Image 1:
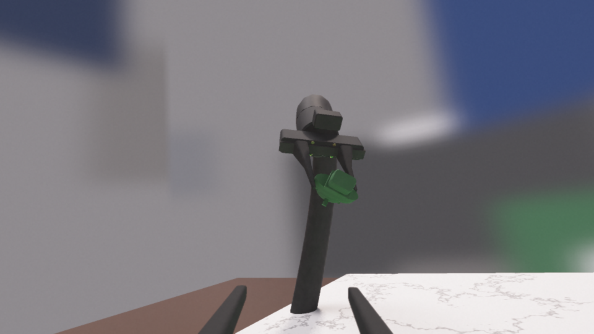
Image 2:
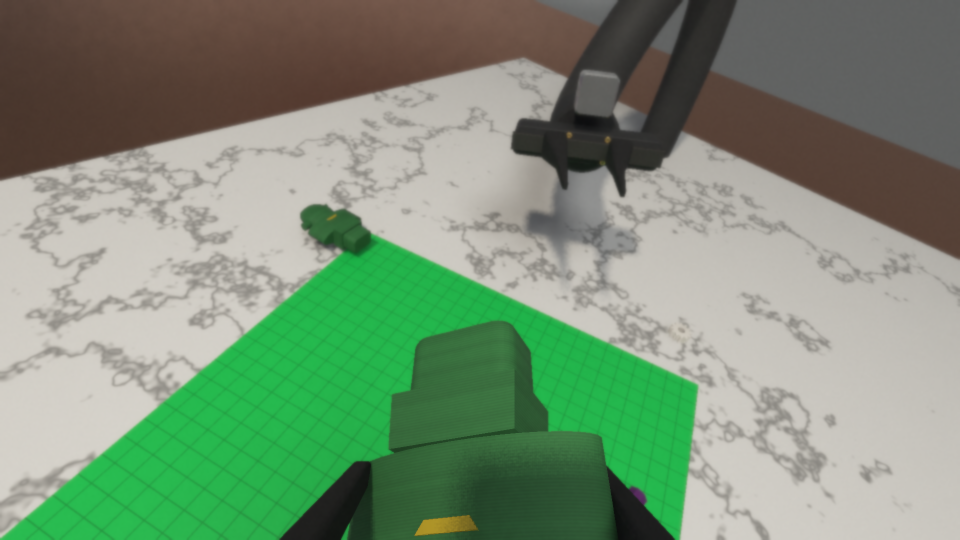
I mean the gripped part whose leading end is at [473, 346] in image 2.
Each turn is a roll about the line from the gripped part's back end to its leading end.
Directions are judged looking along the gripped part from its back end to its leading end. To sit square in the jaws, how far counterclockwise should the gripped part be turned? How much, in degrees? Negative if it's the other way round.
-24
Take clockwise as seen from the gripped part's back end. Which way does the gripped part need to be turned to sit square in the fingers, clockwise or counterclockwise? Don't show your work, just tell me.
Clockwise
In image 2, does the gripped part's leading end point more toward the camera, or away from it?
Away
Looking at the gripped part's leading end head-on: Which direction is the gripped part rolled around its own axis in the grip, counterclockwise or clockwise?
Clockwise
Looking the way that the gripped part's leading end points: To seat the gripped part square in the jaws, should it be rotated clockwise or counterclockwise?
Clockwise
